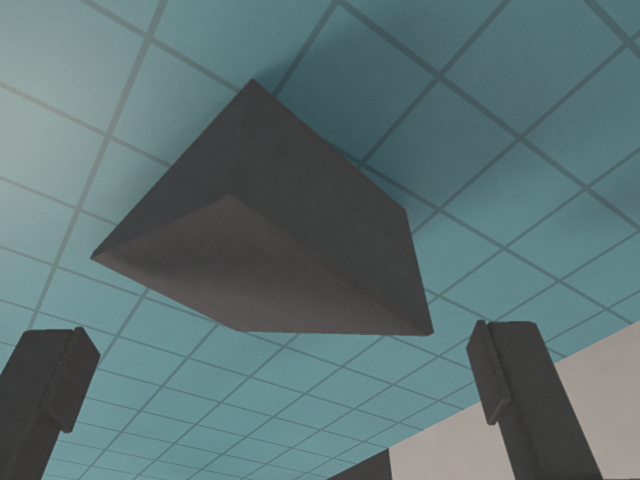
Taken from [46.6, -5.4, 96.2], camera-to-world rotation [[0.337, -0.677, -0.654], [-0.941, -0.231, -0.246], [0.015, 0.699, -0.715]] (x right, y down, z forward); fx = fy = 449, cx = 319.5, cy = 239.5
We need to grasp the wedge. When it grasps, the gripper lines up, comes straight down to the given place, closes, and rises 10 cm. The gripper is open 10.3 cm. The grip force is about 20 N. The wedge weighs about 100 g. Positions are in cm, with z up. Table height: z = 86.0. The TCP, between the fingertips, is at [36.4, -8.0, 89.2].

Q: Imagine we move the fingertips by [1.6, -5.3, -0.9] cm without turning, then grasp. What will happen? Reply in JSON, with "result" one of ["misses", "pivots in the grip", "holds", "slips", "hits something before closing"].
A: {"result": "hits something before closing"}
